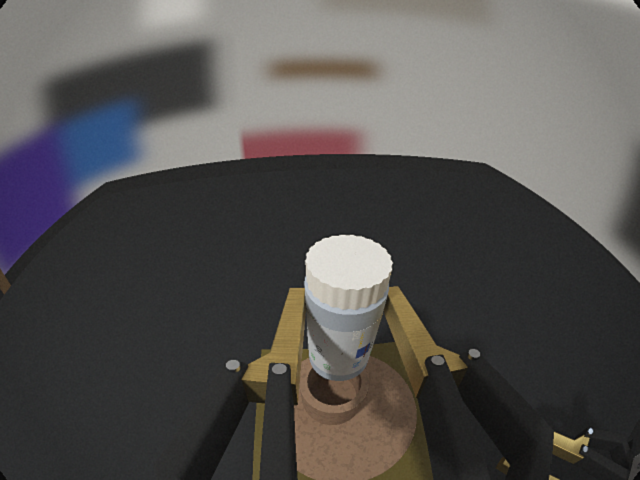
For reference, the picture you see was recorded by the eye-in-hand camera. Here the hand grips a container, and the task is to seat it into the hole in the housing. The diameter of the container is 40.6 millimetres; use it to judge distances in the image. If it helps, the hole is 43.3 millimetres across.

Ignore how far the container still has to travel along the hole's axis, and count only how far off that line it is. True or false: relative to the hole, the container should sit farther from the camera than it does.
False

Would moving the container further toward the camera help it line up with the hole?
Yes

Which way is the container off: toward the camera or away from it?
Away from the camera, 4.5 mm.
